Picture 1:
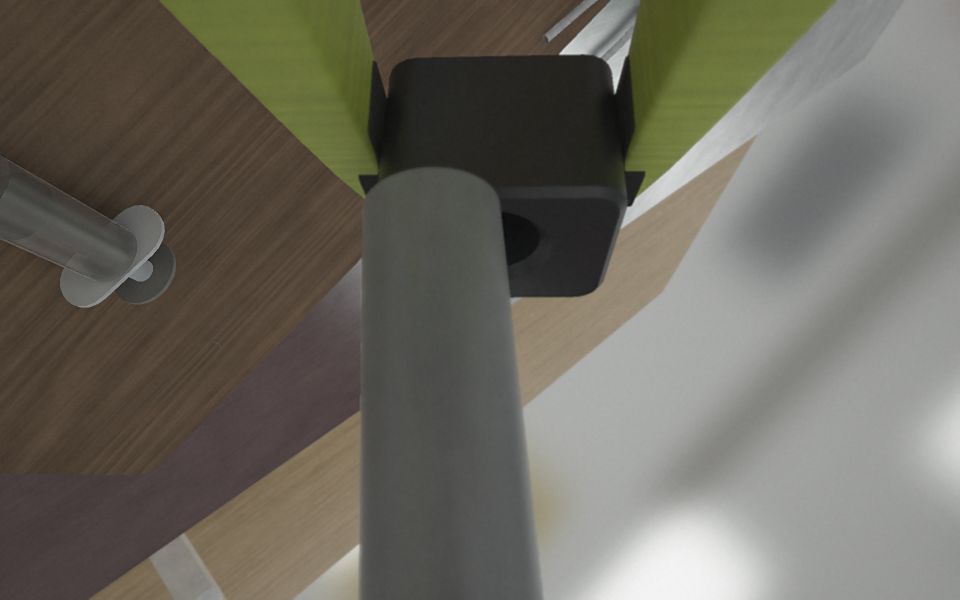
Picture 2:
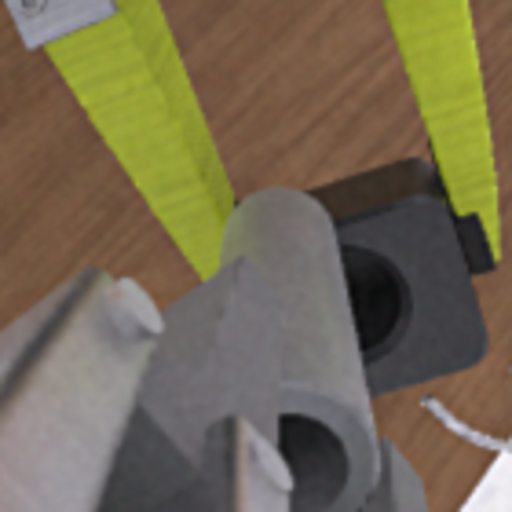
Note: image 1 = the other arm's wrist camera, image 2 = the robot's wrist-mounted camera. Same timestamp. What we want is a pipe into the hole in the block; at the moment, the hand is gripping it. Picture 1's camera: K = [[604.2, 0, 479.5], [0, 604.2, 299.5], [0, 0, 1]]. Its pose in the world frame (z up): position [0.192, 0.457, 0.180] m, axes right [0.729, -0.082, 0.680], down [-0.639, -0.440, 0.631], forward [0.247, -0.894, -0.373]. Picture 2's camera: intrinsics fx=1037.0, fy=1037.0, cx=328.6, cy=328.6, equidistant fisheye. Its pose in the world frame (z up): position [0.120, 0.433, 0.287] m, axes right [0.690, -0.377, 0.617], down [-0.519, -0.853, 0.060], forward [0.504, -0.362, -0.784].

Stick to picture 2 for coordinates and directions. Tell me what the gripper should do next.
Tilt the pipe's tail end 5° left and 2° away from the camera, pivoting on its tip. Shift the pipe 14 mm right and 13 mm away from the camera. Then guide it straight in.
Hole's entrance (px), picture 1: [480, 249]
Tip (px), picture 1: [431, 211]
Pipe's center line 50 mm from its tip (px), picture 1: [450, 573]
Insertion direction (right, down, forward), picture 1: [0.01, -0.90, 0.44]
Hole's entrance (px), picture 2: [346, 307]
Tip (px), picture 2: [279, 241]
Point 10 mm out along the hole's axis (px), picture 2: [345, 328]
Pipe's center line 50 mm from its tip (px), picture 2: [282, 348]
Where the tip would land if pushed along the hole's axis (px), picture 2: [280, 235]
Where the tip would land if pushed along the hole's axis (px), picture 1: [432, 190]
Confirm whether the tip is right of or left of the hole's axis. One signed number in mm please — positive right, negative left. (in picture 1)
-8
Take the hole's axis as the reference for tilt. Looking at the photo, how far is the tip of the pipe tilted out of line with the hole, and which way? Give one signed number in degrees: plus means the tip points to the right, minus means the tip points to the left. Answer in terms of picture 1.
-5°
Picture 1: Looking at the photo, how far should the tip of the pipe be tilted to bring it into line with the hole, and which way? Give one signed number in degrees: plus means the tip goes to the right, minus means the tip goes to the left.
5°
